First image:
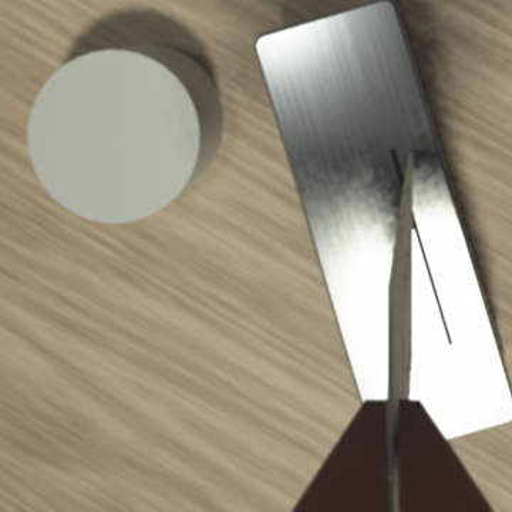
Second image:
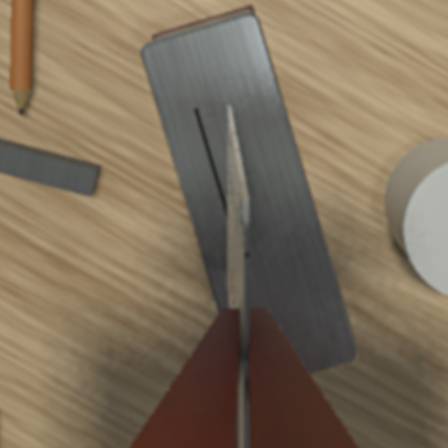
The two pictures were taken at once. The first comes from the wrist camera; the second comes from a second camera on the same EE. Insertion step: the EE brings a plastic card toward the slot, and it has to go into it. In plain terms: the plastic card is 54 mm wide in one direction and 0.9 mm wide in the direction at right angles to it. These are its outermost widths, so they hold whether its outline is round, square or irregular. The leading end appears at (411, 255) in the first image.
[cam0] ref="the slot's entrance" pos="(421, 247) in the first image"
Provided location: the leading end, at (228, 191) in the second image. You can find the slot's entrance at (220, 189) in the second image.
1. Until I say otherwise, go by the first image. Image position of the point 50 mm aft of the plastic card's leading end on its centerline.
(402, 351)
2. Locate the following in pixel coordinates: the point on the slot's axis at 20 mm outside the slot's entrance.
(423, 275)
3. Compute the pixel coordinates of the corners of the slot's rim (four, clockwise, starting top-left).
(390, 152), (395, 151), (452, 341), (447, 342)
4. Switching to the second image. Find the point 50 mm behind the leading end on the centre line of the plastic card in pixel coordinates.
(236, 263)
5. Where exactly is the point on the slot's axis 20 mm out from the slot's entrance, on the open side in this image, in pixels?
(218, 213)
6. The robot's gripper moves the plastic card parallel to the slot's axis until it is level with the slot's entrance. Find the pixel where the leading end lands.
(228, 186)
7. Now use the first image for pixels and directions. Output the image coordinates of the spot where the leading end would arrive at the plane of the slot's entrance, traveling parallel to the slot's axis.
(411, 250)
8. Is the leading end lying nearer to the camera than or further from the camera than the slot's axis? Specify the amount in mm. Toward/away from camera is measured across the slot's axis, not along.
further, 1 mm
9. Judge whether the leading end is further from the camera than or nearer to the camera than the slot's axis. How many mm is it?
further, 1 mm
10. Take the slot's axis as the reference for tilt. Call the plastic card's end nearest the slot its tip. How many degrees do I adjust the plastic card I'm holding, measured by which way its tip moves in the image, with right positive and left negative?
-2°
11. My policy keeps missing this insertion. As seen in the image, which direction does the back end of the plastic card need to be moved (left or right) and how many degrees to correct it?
Right, 2 degrees
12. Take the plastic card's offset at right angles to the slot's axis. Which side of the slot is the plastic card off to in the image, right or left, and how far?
Left, 3 mm
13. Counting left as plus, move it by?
-3 mm
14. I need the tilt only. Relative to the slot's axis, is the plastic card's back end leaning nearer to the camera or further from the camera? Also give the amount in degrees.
0 degrees
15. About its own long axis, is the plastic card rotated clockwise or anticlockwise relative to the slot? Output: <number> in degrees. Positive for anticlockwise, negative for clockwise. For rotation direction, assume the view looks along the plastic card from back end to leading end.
-17
